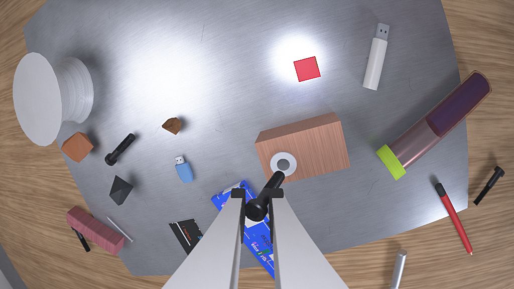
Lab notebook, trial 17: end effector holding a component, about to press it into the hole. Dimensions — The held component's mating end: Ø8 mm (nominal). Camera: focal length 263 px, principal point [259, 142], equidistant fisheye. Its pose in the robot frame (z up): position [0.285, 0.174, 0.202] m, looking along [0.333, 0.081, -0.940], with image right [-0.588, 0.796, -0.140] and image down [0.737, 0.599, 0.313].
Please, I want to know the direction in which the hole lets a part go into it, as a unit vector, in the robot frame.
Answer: [0.00, 0.00, -1.00]
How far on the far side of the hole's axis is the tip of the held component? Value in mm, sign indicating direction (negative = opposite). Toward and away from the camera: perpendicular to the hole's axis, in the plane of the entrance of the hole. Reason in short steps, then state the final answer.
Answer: Tip at [279, 175], hole at [283, 164]
Gap along the axis ≈ 10.3 mm
Pushed straight in, it lands at [280, 169]
Its miss has a component of 5.0 px further from the camera
Scale that way ≈ 1.3 px/mm
Offset = 5.0 / 1.3 = 3.8 mm
Final answer: 3.8
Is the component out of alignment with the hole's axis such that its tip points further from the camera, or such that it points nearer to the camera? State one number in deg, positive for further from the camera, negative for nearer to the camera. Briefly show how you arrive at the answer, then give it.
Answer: Tip at [279, 175]
30 mm back along its center line: [263, 199]
If it were straight, that would be at [275, 198]
The difference has a component of 3.8 px further from the camera
At about 1.49 px/mm, that's 3.8 / 1.49 = 2.6 mm
Its back end leans asin(2.6 / 30) = 5° that way, so its tip points nearer to the camera
Final answer: -5
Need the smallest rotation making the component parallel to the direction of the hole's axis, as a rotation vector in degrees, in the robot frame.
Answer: [-9, -11, 0]
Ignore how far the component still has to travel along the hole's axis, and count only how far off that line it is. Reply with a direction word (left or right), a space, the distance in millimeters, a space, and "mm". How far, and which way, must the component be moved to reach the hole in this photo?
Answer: right 1.4 mm
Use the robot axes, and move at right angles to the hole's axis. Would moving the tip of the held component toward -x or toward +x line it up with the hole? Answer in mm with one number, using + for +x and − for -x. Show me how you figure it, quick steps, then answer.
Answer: Move to the right ≈ 1.4 mm, along [-0.50, 0.86, 0.00]
Move further from the camera ≈ -3.8 mm, along [0.86, 0.50, 0.00]
x: 1.4 × -0.5 + -3.8 × 0.86 = -4.0 mm
Final answer: -4.0
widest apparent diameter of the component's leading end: 11 px
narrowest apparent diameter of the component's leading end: 9 px
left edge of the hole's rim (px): [276, 163]
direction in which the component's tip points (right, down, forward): [0.37, -0.35, 0.86]
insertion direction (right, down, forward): [0.14, -0.31, 0.94]
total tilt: 14°
